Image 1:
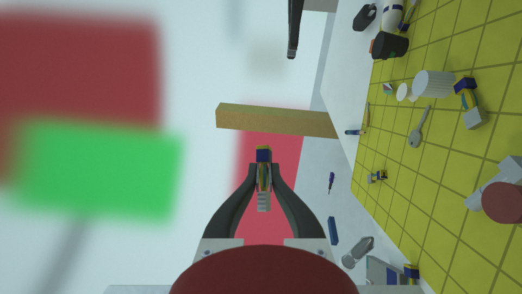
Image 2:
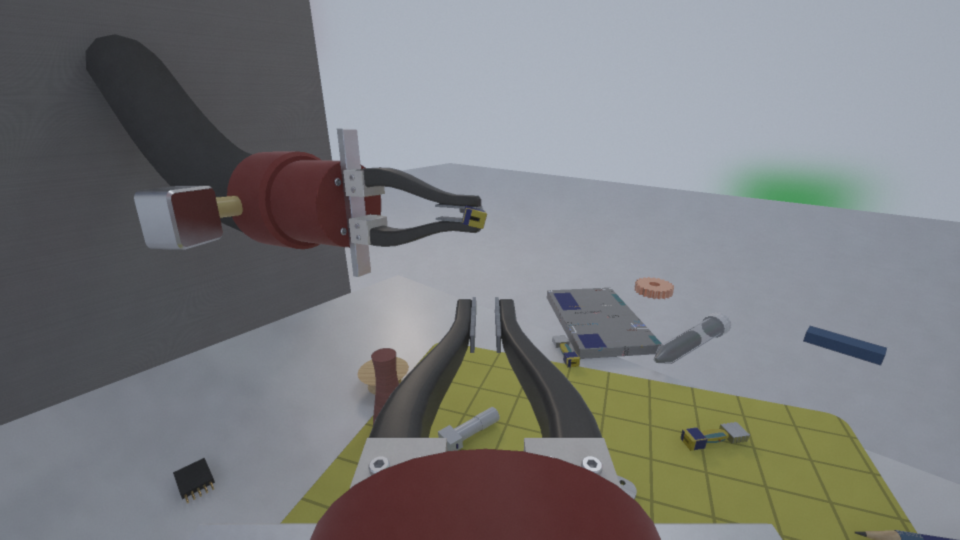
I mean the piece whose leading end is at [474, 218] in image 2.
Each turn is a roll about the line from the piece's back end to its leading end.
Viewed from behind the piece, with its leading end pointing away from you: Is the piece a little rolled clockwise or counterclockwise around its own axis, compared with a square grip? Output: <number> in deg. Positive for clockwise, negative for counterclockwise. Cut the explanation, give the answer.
-15.7
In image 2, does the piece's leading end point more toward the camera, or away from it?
Toward
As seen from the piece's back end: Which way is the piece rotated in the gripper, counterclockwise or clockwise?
Counterclockwise
